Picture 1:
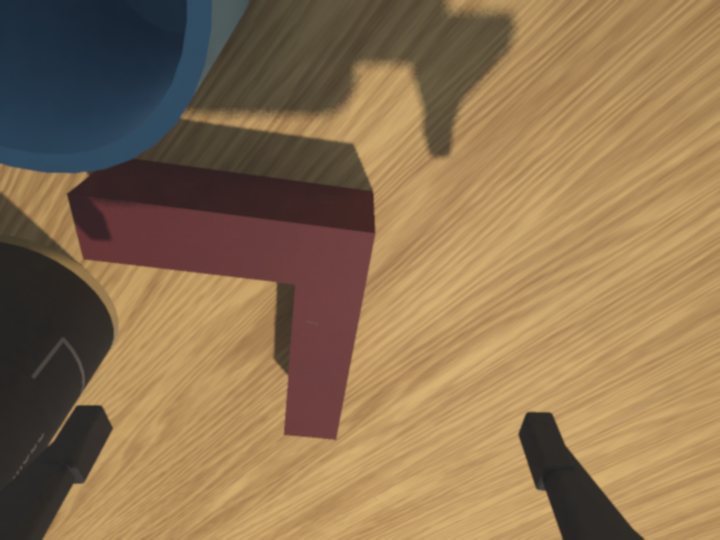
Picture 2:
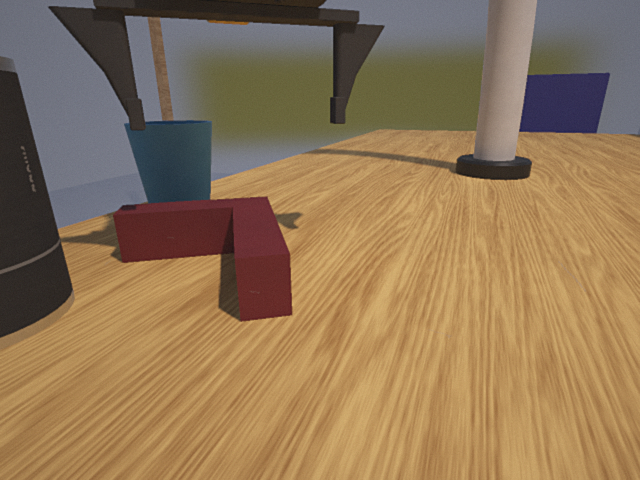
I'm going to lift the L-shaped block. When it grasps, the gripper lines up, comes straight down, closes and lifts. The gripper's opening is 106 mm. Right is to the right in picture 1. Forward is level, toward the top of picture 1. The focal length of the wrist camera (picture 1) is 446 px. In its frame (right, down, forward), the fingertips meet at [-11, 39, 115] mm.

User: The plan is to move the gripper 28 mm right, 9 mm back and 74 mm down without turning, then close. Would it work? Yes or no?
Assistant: Yes

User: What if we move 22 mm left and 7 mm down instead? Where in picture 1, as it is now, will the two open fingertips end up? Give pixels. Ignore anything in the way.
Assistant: [39, 392] and [431, 398]

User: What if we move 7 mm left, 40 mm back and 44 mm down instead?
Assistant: [177, 386] and [449, 391]

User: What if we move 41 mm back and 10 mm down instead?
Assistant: [163, 472] and [486, 476]

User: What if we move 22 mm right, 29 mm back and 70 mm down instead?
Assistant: [260, 321] and [511, 325]

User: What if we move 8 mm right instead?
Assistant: [139, 416] and [551, 423]

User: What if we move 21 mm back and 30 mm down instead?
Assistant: [170, 381] and [483, 386]

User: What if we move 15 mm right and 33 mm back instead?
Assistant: [193, 486] and [546, 491]

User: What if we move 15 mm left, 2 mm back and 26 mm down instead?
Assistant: [101, 350] and [445, 355]
